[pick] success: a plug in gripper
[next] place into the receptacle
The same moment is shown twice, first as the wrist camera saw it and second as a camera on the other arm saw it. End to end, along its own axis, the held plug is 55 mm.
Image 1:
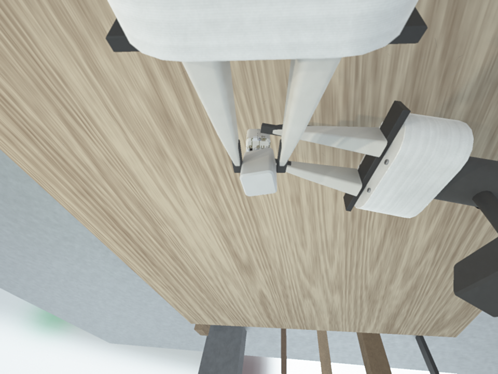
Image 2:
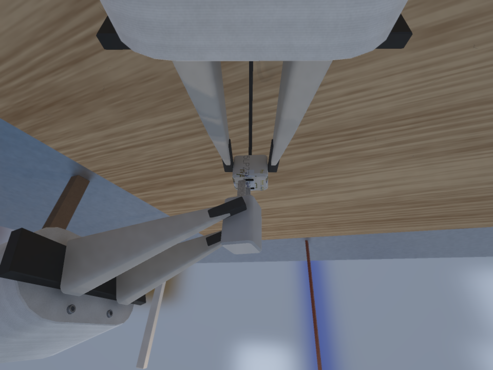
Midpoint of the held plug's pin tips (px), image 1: (261, 149)
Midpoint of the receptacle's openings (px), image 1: (257, 151)
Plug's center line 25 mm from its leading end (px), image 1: (260, 163)
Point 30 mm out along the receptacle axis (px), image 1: (257, 169)
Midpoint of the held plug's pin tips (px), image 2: (244, 184)
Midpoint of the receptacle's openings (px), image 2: (249, 184)
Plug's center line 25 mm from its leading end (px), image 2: (243, 210)
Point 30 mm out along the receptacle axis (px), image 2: (248, 215)
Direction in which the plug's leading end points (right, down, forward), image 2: [0.03, -0.84, 0.55]
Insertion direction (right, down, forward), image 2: [0.03, -0.81, 0.58]
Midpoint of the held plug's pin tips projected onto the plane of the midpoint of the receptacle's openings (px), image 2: (244, 182)
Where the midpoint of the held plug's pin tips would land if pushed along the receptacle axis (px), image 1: (261, 148)

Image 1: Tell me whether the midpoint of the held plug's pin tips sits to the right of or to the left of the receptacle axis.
Right

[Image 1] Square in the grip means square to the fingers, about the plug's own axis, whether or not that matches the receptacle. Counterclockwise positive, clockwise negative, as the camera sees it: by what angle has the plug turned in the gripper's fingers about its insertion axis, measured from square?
12.6°

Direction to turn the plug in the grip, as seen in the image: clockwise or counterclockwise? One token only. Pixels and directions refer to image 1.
clockwise

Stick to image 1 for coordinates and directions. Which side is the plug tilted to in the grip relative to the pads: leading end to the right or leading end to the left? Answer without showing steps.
Right

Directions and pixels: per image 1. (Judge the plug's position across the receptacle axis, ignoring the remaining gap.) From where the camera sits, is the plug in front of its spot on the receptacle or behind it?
in front

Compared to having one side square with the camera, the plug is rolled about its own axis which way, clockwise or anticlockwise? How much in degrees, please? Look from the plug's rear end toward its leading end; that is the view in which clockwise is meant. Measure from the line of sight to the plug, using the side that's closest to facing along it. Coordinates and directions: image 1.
15.7° anticlockwise

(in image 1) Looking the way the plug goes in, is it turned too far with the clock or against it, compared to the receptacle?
Against it

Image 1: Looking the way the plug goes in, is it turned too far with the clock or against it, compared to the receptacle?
Against it

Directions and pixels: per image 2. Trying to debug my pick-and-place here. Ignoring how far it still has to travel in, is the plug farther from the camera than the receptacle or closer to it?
Closer

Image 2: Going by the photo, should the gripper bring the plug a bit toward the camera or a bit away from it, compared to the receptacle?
A bit away from the camera, 3 mm.

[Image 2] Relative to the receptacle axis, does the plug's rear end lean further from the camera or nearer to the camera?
Further

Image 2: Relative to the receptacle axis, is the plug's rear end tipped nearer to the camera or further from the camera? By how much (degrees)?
2.2° further
